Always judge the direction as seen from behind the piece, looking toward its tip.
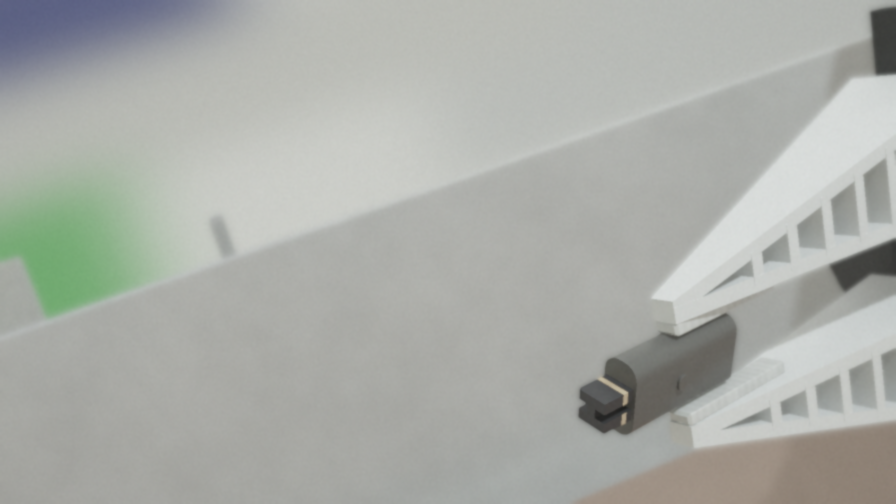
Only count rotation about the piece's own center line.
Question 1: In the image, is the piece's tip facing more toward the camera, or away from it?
Toward
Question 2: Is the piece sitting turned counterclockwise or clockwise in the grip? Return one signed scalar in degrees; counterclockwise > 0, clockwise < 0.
16.8
